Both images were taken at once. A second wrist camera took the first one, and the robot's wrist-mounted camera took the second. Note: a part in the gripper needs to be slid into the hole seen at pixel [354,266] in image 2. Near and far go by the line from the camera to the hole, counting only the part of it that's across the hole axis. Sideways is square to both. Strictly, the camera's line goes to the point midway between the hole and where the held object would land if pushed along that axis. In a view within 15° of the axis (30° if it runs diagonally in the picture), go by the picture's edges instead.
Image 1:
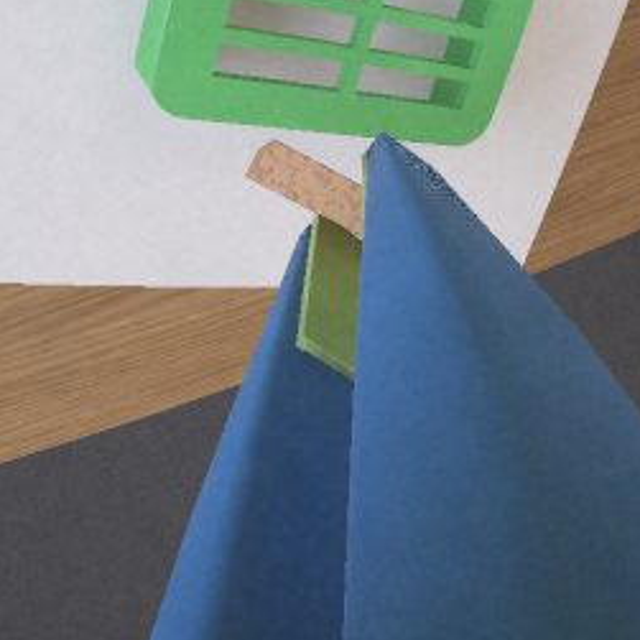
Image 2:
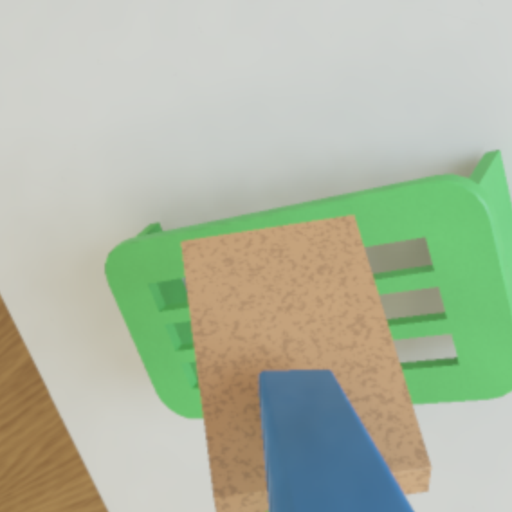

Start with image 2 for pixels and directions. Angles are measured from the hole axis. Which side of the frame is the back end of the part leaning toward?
Right
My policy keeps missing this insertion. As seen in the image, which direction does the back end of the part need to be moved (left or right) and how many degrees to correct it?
Left, 33 degrees
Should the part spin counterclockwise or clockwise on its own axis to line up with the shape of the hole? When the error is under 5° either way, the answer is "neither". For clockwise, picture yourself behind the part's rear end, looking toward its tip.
counterclockwise
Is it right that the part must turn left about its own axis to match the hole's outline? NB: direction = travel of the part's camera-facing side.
yes
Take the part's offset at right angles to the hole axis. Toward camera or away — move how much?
8.8 mm away from the camera.
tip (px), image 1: [318, 198]
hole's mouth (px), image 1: [283, 68]
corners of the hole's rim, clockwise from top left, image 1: [220, 43], [350, 62], [341, 92], [212, 75]
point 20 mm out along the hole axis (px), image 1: [321, 104]
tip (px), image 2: [268, 240]
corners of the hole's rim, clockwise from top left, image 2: [280, 261], [425, 236], [434, 271], [291, 292]
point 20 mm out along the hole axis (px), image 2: [320, 313]
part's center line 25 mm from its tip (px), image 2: [290, 343]
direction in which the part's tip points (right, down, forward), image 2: [-0.10, -0.78, 0.62]
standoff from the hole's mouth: 25.3 mm
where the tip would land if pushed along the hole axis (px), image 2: [318, 185]
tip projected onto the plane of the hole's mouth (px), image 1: [272, 144]
